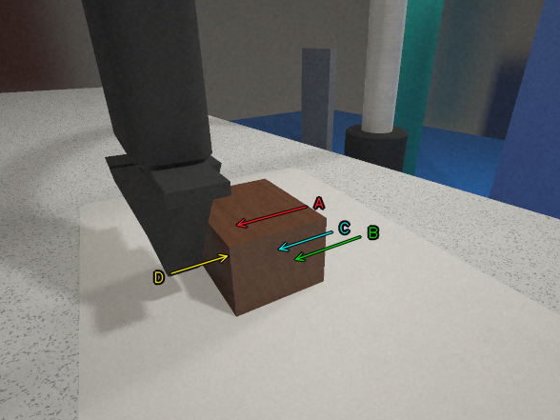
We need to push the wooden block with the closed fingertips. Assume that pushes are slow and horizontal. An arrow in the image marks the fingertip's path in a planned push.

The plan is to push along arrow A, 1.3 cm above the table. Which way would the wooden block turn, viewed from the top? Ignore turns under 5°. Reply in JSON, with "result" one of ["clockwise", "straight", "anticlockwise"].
{"result": "anticlockwise"}
